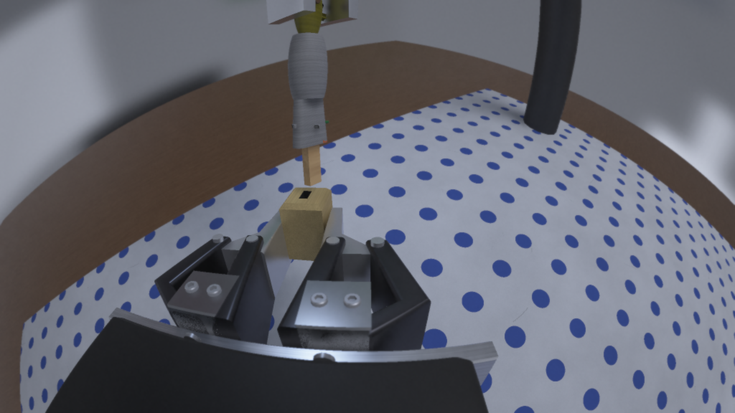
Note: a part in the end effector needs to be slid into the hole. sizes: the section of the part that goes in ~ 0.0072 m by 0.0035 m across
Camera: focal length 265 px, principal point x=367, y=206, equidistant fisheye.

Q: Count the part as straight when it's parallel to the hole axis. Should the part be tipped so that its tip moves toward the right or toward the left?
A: Its tip should move toward the right.

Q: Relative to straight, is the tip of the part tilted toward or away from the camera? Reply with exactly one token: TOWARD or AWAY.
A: TOWARD

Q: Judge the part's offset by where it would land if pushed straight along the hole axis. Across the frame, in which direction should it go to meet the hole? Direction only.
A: left

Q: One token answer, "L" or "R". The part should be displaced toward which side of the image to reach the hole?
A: L
